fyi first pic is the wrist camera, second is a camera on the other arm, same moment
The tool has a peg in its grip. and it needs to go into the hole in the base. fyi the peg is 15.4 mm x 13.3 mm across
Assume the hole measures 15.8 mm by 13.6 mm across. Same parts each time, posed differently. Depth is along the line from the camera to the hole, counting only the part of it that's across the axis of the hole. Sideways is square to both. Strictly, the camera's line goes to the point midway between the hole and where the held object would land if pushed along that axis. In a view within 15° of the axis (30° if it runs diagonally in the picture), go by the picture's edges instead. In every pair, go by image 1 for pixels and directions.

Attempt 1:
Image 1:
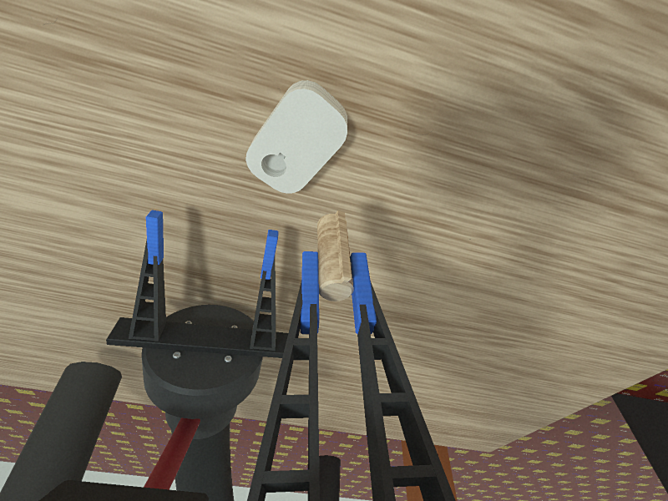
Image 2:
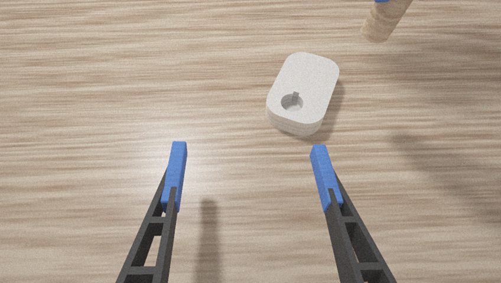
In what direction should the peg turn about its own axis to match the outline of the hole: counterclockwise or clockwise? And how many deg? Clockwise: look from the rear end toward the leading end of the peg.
clockwise, 12°

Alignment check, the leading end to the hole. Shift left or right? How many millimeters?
left, 34 mm

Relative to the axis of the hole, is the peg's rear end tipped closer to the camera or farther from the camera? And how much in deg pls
farther, 2°
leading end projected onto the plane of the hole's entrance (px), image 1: (335, 174)

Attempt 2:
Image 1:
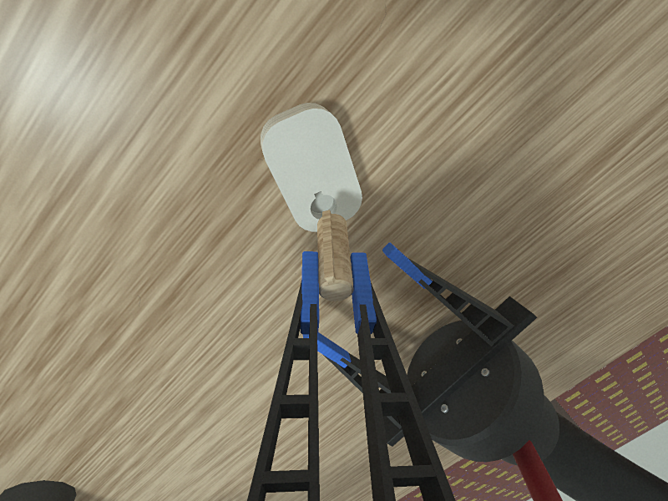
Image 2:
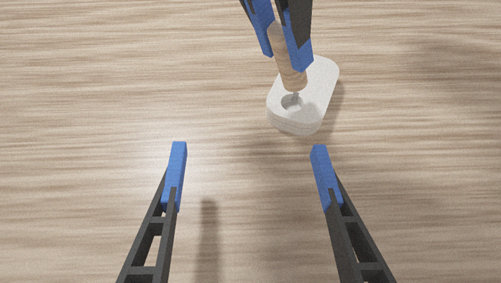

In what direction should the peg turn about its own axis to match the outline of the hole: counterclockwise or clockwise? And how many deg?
0°

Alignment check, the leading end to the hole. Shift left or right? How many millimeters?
0 mm

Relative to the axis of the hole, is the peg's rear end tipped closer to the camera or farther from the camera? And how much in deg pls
farther, 7°
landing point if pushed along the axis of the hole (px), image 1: (323, 207)

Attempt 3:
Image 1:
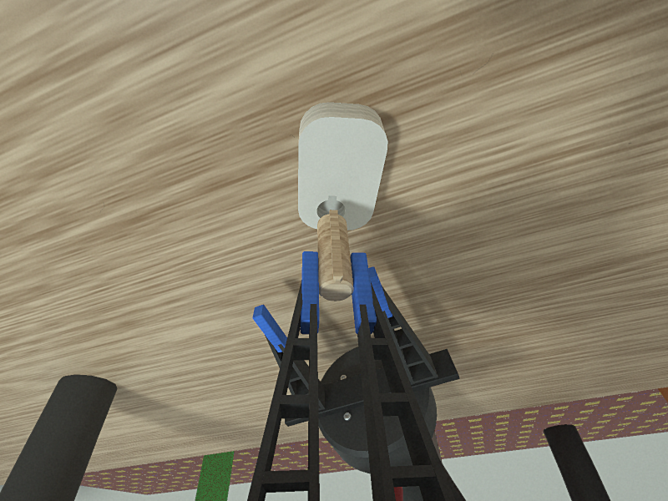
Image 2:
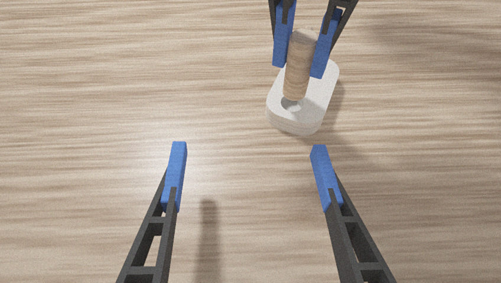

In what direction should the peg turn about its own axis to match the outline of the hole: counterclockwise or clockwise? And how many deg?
0°

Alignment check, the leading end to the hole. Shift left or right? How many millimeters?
0 mm

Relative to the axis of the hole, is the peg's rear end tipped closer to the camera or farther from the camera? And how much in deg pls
0°
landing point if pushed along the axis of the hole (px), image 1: (331, 211)

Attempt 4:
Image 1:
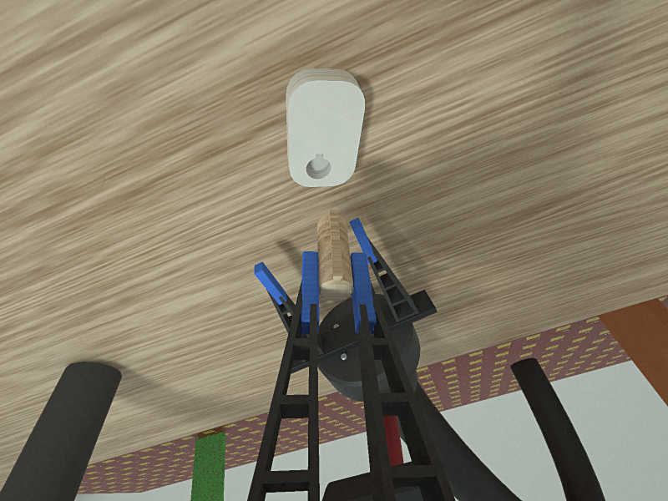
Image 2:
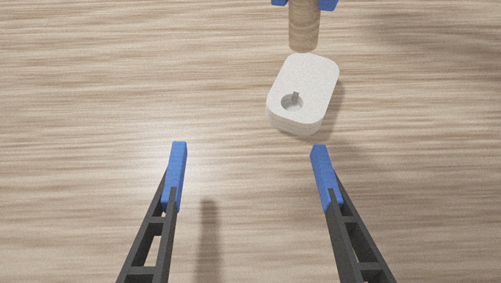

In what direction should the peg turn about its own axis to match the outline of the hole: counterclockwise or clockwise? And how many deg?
0°

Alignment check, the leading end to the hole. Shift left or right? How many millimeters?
0 mm

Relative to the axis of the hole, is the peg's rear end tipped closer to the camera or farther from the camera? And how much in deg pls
closer, 5°
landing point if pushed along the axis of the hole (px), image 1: (318, 168)
